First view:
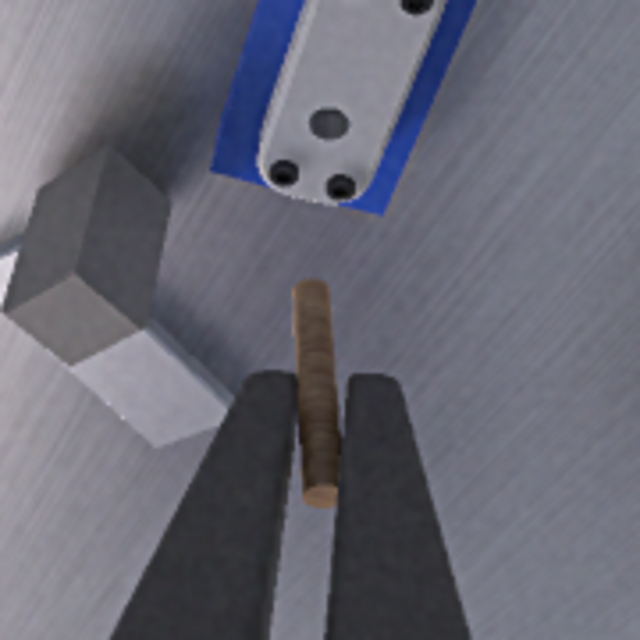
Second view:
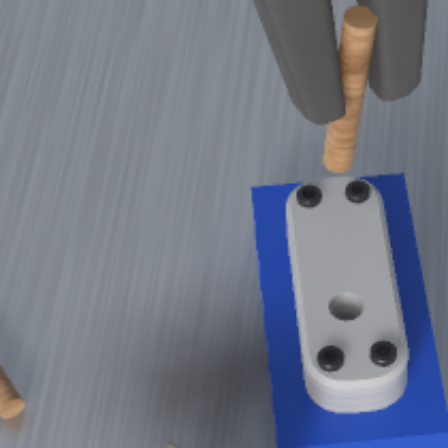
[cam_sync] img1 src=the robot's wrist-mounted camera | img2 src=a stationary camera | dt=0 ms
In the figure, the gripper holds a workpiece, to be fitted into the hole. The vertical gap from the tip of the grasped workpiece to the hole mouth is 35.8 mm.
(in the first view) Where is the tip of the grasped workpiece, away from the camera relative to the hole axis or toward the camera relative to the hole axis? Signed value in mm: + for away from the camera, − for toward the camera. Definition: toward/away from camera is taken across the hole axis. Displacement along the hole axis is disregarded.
-1.8

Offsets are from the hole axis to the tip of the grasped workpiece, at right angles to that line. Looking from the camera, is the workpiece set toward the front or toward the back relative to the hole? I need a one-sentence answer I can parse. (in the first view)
It is set toward the front.

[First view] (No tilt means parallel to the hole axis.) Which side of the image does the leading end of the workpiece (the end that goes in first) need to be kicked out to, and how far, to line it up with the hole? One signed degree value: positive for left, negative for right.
-6°

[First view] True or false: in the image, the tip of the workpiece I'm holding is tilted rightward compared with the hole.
False

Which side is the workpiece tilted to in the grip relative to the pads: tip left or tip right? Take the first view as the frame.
Left

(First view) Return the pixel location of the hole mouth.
(329,124)

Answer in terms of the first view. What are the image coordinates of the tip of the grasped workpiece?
(311,290)

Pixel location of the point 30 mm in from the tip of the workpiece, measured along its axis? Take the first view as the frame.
(323,491)

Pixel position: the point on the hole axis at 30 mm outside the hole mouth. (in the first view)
(316,268)

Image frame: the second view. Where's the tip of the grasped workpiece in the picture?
(338,161)

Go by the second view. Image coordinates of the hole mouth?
(346,306)

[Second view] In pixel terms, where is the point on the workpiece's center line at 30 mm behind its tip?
(360,21)

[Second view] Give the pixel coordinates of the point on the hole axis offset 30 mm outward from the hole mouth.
(345,193)

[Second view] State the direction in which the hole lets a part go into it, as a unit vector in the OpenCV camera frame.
[0.02, 0.62, 0.78]

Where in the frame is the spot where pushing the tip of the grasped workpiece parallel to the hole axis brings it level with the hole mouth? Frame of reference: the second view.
(340,299)

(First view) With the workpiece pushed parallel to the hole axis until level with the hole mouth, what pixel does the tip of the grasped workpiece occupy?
(326,114)
